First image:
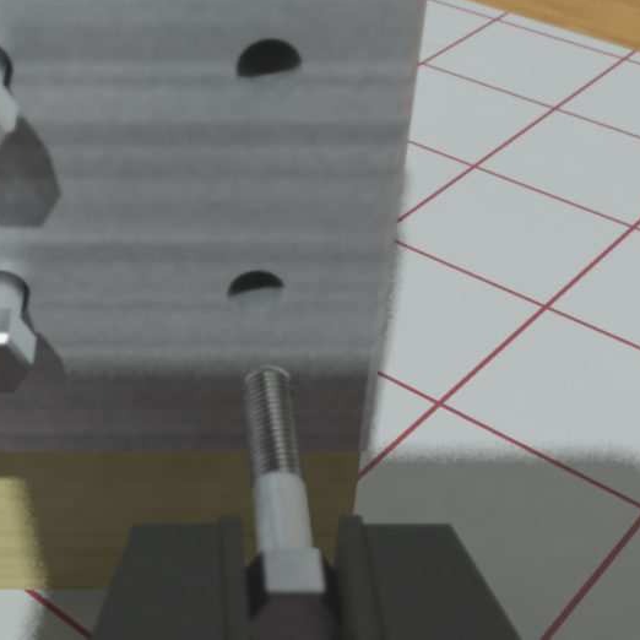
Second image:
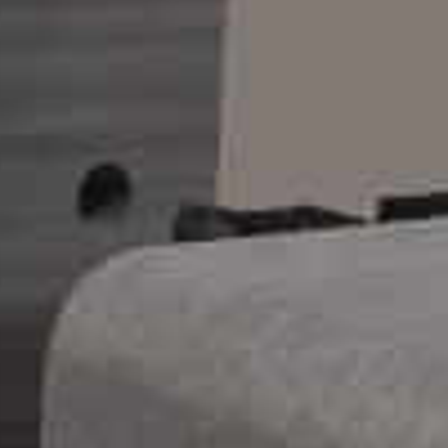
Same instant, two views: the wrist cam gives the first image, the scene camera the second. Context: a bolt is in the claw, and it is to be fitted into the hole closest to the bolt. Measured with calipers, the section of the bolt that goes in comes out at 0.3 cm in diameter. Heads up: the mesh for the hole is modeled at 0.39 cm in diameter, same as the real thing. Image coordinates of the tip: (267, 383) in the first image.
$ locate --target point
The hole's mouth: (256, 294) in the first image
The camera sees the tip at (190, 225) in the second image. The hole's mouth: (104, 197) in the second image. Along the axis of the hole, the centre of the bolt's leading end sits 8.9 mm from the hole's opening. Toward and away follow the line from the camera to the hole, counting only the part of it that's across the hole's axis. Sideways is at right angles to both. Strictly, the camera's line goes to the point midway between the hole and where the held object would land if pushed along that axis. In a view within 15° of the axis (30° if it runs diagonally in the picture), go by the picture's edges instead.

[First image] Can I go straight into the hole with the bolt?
Yes. It's lined up and straight, so push it straight in.
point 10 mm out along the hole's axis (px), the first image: (266, 392)
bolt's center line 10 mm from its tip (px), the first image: (279, 502)
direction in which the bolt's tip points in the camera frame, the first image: [0.00, -0.59, 0.80]
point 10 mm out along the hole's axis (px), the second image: (200, 223)
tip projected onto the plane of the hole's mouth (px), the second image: (106, 201)
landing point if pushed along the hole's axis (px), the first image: (258, 298)
